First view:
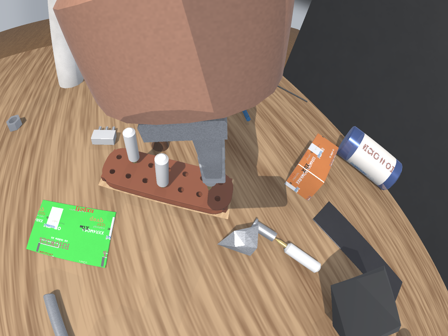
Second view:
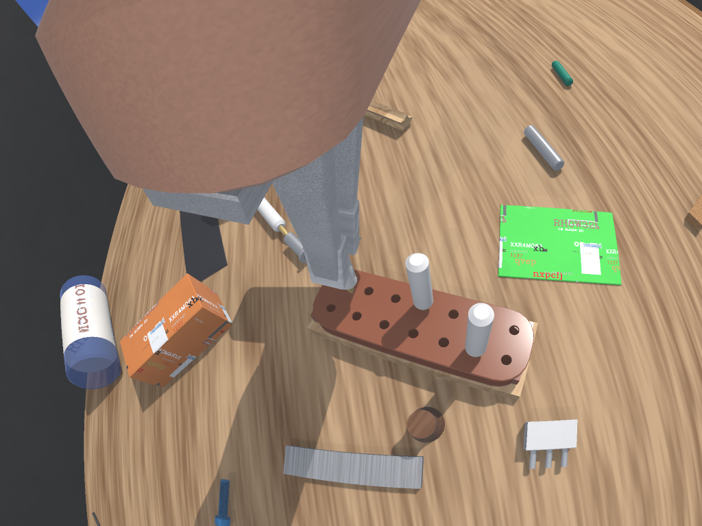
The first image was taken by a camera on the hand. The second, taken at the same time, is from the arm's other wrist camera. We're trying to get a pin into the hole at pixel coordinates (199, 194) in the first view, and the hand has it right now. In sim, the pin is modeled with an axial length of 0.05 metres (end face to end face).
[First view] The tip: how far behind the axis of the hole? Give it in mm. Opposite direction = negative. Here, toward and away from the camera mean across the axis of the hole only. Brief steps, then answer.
The first view: tip at [209, 190], hole at [199, 194]
The second view: tip at [352, 293], hole at [368, 291]
Let g be the gap along the axis, d the offset away from the first view's camera, and s the offset to the right in the first view
s ≈ 6.9 mm
In the first view it looks 5.4 mm out along the axis: 0.44 g + 0.9 d - 0.04 s = 5.4
In the second view it looks 2.2 mm out along the axis: 0.54 g - 0.57 d + 0.61 s = 2.2
Solving: g = 1.9 mm, d = 5.4 mm
So: 5.4
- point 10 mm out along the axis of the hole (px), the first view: [200, 188]
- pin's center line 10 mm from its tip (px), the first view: [209, 184]
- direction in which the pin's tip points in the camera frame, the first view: [-0.13, 0.57, 0.81]
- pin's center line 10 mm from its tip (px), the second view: [348, 284]
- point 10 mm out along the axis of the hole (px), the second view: [364, 281]
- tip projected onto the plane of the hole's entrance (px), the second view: [353, 295]
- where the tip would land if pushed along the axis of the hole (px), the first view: [208, 191]
